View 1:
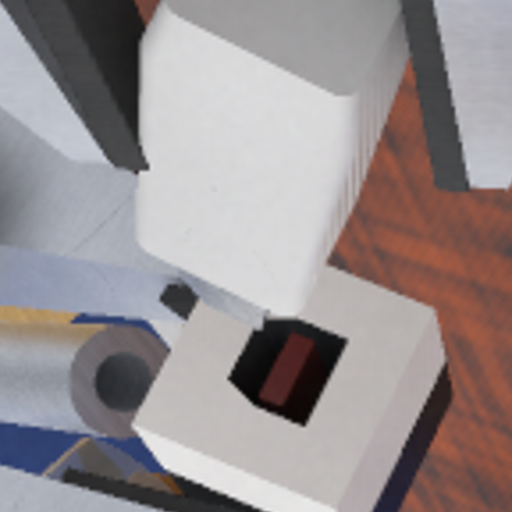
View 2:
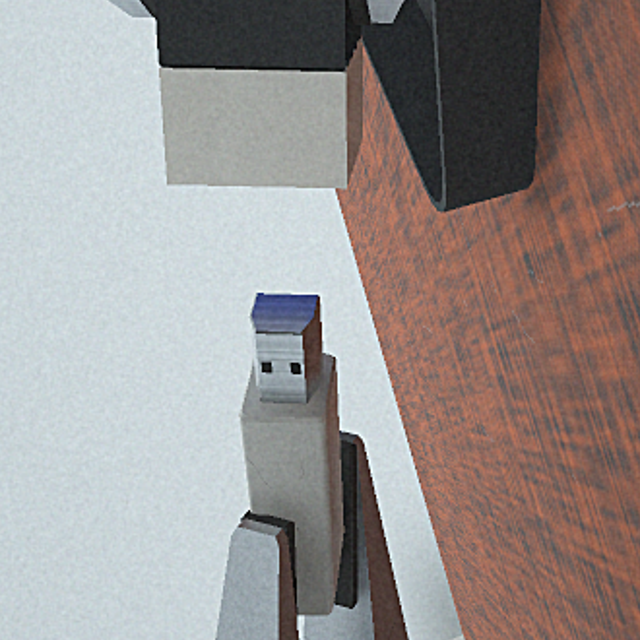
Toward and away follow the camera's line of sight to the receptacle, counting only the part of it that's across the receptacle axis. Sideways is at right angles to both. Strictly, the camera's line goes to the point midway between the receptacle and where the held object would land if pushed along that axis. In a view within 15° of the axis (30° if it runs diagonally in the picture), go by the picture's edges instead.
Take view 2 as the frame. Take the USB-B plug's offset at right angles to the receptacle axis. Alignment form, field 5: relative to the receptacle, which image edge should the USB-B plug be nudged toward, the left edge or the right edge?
Left edge

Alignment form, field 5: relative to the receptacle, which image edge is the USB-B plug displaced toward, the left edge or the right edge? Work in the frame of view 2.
Right edge

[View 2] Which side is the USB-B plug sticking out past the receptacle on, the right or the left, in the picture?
right

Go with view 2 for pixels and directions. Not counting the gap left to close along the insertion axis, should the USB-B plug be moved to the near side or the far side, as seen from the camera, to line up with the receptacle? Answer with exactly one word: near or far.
far

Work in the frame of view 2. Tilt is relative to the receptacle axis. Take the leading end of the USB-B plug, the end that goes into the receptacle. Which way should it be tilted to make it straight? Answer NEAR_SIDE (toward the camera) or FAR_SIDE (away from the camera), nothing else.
FAR_SIDE

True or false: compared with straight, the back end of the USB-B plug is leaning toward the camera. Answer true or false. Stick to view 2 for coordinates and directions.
false

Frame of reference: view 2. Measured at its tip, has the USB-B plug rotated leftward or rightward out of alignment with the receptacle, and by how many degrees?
Leftward, 2°
